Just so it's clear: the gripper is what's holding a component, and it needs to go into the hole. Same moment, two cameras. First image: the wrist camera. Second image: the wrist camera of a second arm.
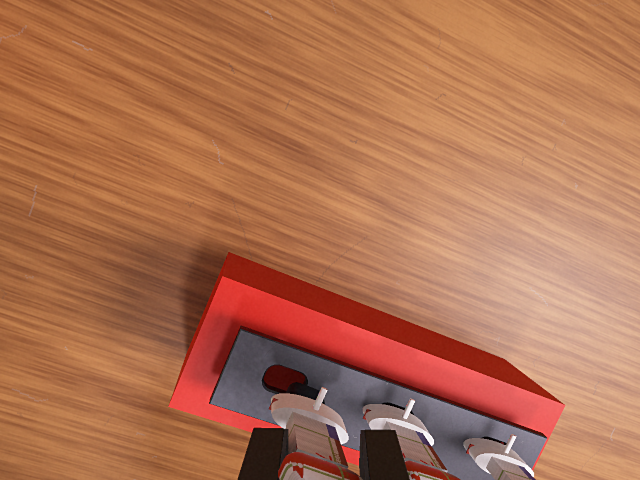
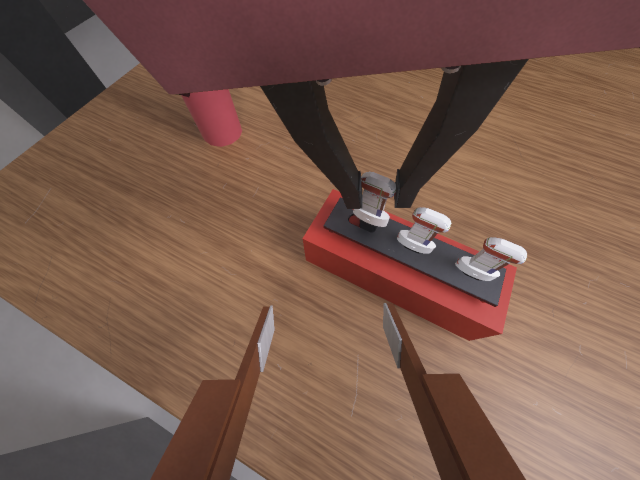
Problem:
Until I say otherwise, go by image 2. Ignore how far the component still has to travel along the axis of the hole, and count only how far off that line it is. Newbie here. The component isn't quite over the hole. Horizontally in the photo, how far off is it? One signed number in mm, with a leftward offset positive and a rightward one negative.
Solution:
-9 mm
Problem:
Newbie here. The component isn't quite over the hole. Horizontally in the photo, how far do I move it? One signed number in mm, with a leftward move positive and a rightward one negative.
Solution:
+9 mm
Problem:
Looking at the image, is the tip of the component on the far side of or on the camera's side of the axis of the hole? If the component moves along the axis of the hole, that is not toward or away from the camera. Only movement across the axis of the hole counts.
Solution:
camera's side
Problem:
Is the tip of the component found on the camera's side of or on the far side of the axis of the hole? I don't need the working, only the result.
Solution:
camera's side
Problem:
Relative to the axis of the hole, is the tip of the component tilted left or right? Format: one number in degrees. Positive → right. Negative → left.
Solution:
1.6
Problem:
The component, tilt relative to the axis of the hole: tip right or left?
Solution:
right
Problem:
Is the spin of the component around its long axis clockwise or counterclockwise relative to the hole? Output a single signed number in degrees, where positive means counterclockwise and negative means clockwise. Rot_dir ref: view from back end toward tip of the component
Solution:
-1.3
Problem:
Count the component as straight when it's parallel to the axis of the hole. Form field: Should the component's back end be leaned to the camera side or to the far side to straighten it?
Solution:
The back end should be leaned 2.2° to the camera side.
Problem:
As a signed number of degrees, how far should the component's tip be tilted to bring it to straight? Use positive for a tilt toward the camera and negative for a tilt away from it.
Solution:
-2.2°
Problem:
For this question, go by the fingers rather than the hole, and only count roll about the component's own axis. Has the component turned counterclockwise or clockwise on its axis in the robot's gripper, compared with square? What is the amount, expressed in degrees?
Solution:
clockwise, 24.0°
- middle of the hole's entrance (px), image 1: (285,381)
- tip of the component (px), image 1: (304,395)
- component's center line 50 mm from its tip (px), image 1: (320,471)
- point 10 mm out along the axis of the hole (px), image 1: (287,394)
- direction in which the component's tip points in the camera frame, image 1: [-0.13, -0.12, 0.98]
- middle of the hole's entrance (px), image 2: (358,220)
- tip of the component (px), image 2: (367,226)
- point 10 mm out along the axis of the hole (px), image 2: (360,214)
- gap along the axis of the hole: 1 mm
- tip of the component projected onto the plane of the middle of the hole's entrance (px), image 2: (367,226)
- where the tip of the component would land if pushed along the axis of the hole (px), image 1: (303,394)
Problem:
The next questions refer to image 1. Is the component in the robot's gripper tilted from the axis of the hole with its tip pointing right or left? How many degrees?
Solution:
right, 0.6°
